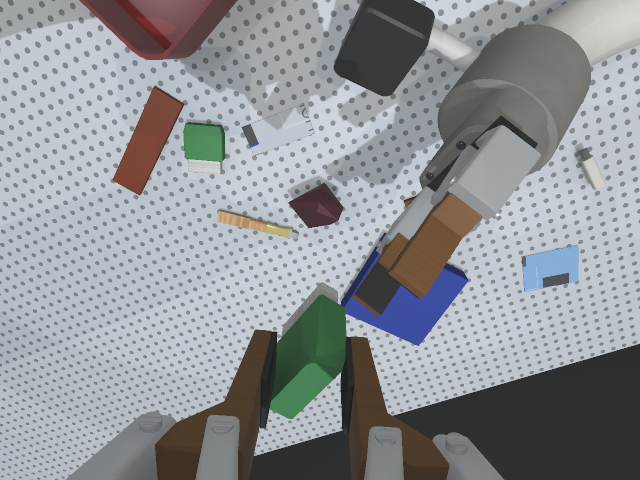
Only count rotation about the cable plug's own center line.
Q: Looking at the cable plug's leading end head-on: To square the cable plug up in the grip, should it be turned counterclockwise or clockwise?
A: clockwise
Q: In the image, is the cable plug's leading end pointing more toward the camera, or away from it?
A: away
